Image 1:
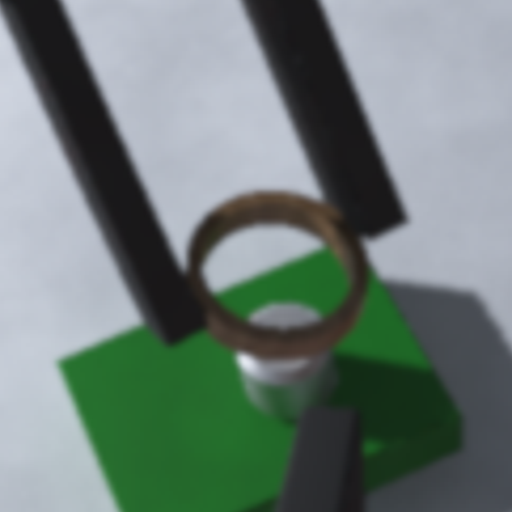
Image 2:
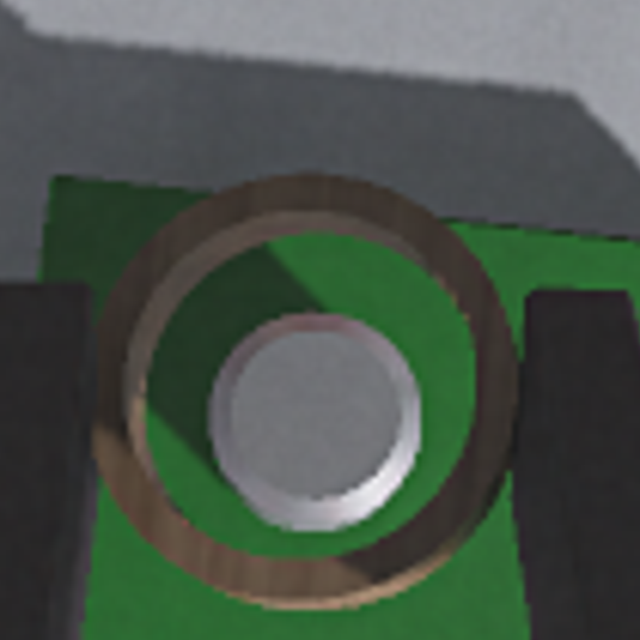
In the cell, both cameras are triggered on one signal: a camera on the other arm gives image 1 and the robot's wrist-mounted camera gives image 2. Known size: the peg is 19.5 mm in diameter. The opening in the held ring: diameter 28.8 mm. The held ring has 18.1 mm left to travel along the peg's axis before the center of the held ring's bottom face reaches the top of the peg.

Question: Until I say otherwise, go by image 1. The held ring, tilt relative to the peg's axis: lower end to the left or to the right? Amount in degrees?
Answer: Left, 11.1°
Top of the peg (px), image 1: (282, 338)
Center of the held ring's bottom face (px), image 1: (275, 285)
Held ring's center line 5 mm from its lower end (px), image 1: (277, 270)
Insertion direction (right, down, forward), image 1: [-0.02, 0.55, 0.84]
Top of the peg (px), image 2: (316, 414)
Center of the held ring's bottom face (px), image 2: (312, 398)
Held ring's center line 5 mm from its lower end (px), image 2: (302, 386)
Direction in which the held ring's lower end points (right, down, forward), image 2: [0.18, 0.32, 0.93]
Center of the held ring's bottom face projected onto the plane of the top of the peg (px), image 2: (307, 420)
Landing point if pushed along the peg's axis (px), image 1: (284, 334)
